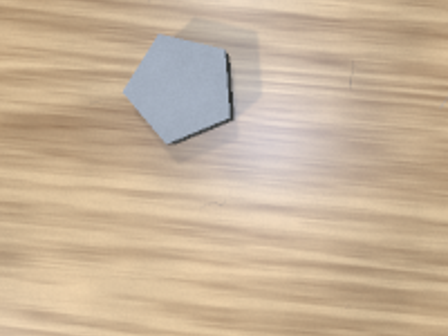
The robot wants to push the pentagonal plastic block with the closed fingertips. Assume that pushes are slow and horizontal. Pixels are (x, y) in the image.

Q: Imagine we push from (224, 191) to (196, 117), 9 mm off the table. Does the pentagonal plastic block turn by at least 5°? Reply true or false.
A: false
